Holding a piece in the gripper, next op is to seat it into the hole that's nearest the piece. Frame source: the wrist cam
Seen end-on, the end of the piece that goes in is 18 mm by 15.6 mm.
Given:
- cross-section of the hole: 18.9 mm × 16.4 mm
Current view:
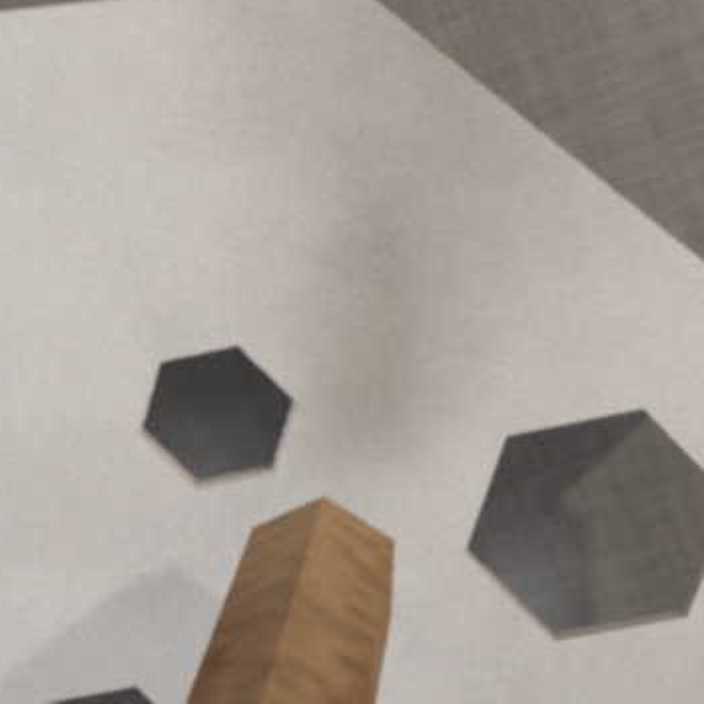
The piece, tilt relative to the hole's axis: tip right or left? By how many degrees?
6 deg right
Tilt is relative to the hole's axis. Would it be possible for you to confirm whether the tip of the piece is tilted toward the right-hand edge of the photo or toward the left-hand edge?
It is tilted toward the right-hand edge.
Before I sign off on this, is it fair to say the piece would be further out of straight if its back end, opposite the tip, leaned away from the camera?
No
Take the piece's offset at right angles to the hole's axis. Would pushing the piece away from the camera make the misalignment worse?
Yes
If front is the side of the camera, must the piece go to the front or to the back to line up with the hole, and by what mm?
To the front, 8.1 mm.
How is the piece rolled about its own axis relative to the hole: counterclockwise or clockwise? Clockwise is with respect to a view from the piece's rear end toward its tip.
Counterclockwise
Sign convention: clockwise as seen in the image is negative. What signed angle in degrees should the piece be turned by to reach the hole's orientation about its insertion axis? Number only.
-15
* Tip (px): [322, 571]
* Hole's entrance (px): [216, 417]
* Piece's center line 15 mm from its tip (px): [304, 635]
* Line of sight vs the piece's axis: 27 deg
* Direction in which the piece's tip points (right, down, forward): [0.19, -0.25, 0.95]
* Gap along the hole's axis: 19.3 mm
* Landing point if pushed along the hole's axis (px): [325, 494]
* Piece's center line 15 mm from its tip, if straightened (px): [318, 642]
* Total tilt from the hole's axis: 6 deg
